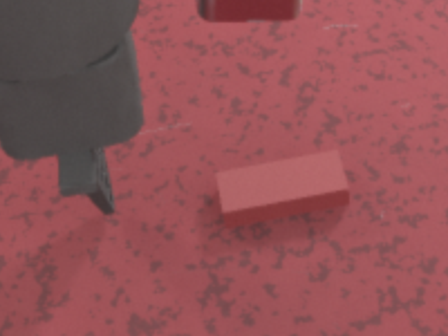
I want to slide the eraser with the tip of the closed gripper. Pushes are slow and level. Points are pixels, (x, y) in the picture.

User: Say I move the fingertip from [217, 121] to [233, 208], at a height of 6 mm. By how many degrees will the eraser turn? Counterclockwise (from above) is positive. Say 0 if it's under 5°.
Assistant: 35
